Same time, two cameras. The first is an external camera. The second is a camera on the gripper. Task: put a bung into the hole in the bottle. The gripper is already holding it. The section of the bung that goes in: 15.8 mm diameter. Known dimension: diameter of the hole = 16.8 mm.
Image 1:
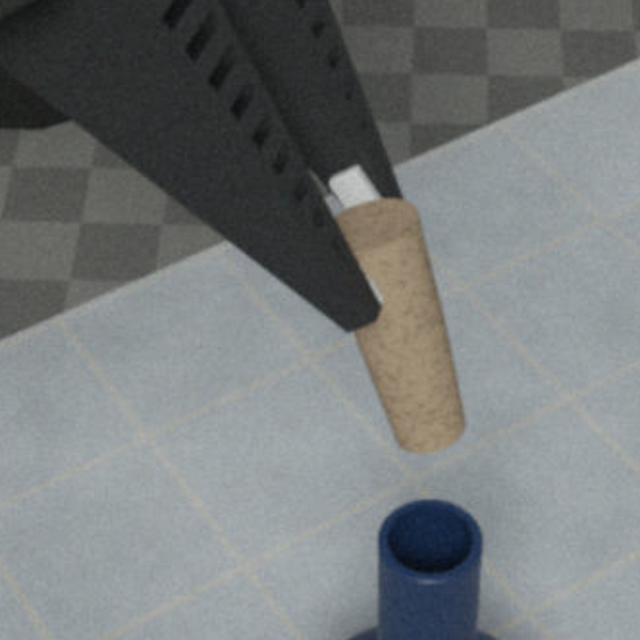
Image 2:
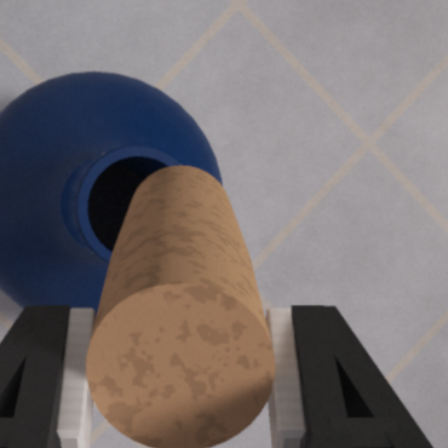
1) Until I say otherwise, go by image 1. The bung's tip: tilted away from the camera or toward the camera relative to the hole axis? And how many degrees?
Toward, 13°
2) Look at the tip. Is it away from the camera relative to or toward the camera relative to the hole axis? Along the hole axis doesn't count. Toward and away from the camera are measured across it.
Toward
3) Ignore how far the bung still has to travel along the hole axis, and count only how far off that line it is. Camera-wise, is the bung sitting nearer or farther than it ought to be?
nearer
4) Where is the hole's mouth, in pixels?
(430, 539)
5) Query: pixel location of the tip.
(430, 430)
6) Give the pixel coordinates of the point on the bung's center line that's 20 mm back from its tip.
(403, 341)
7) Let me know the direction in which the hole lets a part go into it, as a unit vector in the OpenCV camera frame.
[0.00, 0.64, 0.77]
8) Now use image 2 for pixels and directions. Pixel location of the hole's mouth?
(139, 208)
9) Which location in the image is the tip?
(180, 215)
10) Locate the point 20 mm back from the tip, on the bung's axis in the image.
(180, 272)
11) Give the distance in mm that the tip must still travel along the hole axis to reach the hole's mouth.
33.6 mm
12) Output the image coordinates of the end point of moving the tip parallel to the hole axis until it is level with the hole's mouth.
(144, 211)
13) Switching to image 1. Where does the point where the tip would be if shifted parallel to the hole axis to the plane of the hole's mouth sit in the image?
(427, 542)
